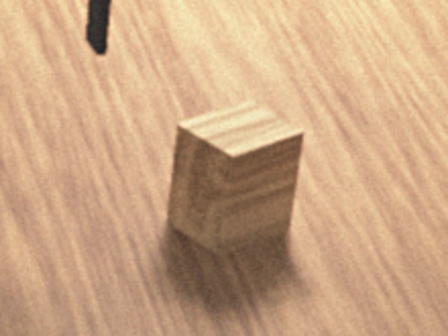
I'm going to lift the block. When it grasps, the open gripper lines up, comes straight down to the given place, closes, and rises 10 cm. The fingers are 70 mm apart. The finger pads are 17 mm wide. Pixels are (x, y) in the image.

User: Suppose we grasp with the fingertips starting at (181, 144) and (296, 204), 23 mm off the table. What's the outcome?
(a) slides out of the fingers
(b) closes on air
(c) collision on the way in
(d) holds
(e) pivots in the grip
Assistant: d
